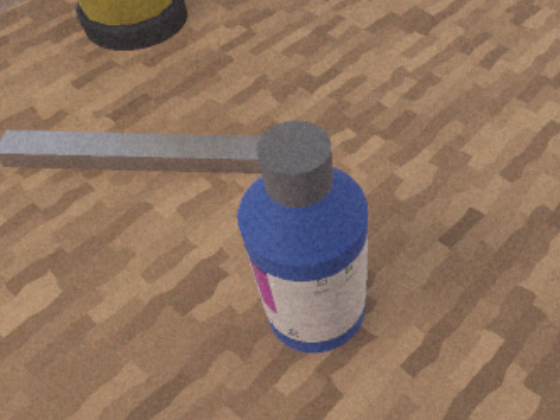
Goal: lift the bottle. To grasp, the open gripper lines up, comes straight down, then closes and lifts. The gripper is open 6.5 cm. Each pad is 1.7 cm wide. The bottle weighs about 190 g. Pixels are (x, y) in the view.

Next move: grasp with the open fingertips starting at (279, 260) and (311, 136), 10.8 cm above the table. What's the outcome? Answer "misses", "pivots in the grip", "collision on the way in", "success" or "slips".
success
